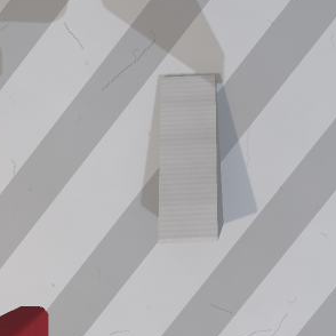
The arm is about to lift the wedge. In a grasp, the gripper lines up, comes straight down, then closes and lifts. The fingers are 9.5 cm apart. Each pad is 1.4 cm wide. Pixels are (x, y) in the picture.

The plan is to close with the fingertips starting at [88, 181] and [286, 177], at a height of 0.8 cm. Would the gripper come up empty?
No.
